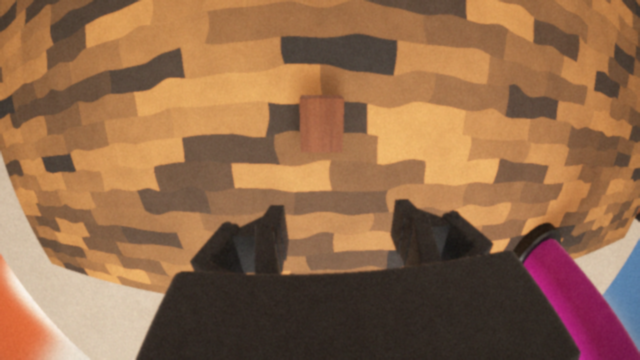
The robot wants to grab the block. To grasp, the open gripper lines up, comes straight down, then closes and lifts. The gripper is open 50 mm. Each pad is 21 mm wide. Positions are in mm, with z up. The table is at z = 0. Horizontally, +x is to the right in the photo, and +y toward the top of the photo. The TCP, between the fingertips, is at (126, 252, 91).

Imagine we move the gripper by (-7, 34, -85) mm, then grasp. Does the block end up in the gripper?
Yes

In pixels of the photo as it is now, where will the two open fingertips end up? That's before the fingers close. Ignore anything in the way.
(287, 111) and (357, 108)

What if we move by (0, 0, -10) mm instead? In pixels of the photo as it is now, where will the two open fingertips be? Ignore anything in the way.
(288, 211) and (387, 206)

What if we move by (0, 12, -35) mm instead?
(291, 168) and (379, 165)

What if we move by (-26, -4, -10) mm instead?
(240, 217) and (337, 214)

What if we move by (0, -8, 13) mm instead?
(286, 256) and (397, 249)

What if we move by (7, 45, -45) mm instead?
(302, 107) and (391, 105)

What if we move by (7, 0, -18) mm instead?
(303, 202) and (396, 198)

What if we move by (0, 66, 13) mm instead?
(271, 78) and (423, 77)

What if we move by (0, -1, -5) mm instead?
(287, 218) and (389, 213)
